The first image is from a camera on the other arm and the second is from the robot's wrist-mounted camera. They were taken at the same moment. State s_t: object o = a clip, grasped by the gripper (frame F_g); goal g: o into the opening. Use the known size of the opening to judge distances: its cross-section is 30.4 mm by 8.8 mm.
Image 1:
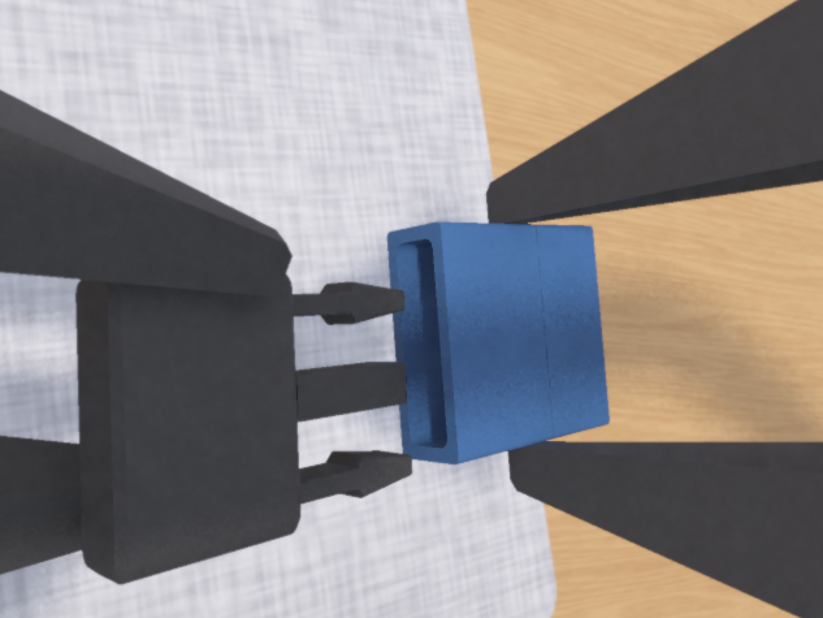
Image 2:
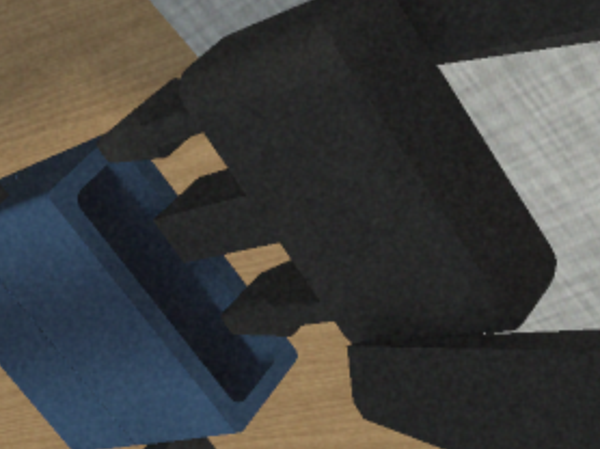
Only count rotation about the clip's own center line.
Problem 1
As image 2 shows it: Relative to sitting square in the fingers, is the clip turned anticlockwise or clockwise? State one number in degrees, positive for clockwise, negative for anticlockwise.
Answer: -31

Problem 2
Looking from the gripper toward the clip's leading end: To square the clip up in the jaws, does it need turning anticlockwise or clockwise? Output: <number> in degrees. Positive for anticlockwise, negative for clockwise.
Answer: -31

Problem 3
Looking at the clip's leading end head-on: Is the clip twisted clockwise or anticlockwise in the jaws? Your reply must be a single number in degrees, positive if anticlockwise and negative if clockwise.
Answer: -31
